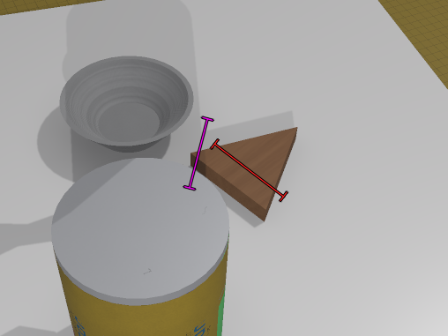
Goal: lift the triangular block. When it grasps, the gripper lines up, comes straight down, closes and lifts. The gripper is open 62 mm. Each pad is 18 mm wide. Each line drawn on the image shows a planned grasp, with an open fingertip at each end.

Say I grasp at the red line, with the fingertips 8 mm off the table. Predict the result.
It's held firmly, and lifts cleanly.
